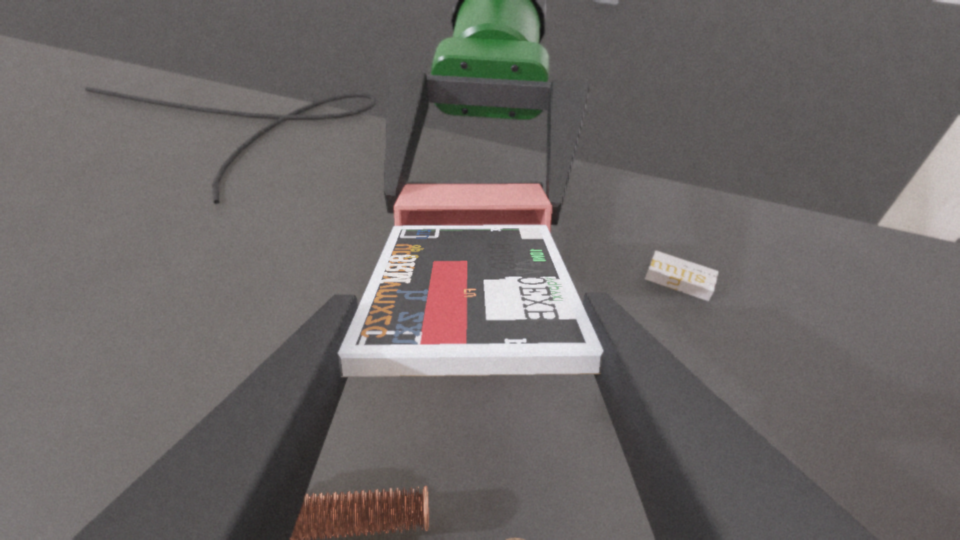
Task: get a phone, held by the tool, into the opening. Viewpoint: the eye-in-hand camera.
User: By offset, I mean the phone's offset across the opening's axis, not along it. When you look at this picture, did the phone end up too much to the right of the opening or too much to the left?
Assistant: left
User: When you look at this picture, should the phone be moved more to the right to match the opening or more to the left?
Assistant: right
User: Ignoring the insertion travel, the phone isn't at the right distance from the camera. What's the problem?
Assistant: It's too close to the camera.
